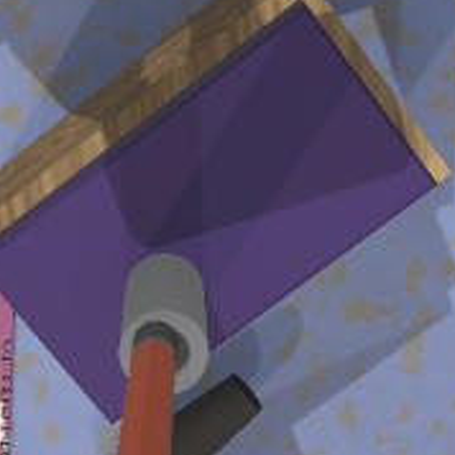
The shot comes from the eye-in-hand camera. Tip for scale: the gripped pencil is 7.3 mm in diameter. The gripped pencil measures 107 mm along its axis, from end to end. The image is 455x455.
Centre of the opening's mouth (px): x=163, y=353
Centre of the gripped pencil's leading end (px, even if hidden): x=156, y=340
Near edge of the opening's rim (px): x=164, y=329
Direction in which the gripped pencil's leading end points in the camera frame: [0.01, -0.29, 0.96]
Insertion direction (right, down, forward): [-0.01, -0.30, 0.95]
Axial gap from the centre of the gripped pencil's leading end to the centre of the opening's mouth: 1 mm
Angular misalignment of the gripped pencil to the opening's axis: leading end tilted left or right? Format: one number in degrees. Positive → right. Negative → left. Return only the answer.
1
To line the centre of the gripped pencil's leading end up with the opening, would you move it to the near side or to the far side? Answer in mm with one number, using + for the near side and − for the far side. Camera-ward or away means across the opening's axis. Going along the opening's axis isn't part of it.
-3
